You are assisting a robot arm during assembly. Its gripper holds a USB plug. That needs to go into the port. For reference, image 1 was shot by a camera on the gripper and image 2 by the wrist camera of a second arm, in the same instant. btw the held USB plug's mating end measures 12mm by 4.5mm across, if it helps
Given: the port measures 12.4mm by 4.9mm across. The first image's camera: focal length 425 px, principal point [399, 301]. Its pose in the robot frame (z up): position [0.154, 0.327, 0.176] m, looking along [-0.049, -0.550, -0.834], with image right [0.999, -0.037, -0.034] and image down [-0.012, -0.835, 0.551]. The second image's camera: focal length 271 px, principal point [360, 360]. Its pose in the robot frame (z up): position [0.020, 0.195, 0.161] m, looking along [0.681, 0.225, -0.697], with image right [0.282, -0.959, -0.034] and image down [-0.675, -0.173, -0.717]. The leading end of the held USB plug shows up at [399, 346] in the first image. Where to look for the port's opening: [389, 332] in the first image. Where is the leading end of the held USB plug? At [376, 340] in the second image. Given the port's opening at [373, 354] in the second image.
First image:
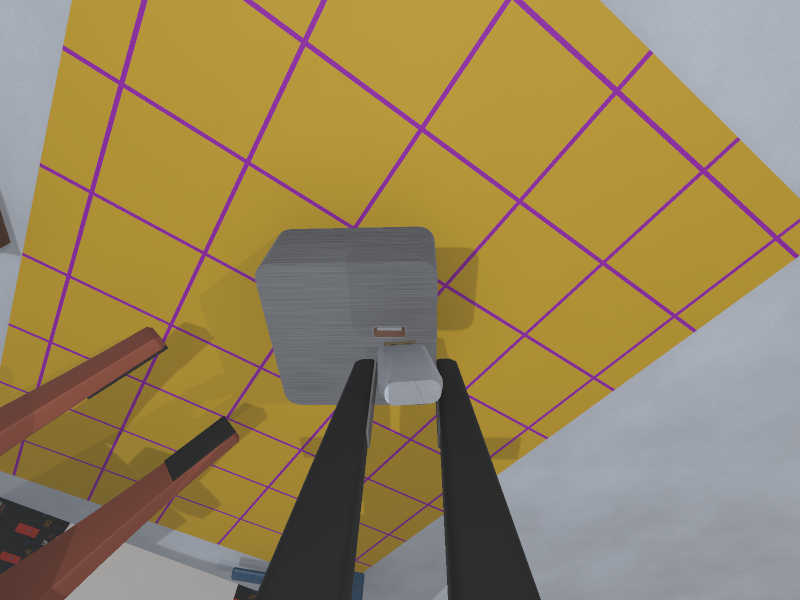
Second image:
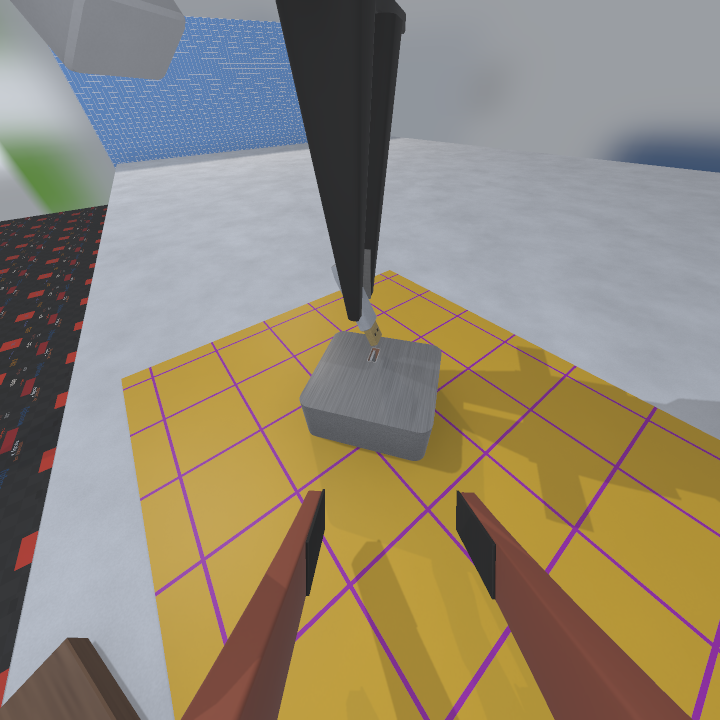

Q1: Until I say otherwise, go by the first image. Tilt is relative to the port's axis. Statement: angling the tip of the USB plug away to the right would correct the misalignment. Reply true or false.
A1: true
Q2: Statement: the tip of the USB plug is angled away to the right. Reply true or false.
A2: false
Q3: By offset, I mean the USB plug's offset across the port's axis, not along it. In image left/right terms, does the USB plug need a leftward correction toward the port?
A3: Yes
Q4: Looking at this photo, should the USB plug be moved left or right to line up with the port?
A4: It should be moved left.
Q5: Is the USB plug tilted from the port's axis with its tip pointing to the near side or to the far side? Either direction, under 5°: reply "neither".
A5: far side
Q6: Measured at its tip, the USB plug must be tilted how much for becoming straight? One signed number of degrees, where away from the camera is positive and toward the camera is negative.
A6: -27°
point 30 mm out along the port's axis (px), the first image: [384, 387]
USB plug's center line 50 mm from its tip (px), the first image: [412, 391]
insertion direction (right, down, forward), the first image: [0.03, -0.55, 0.83]
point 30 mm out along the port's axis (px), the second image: [374, 315]
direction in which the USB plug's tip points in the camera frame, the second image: [0.42, 0.79, 0.45]
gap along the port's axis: 0.0083 m
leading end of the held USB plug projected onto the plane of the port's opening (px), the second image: [376, 350]
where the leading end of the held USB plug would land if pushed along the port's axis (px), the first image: [400, 333]
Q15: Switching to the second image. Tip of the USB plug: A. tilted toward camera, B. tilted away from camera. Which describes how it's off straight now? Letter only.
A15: A
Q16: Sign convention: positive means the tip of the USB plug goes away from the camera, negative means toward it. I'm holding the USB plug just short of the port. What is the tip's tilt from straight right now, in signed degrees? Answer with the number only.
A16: -13
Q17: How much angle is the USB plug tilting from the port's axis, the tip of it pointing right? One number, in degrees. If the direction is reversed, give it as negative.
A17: 24
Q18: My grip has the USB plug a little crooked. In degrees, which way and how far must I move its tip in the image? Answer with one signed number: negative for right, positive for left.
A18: 24°
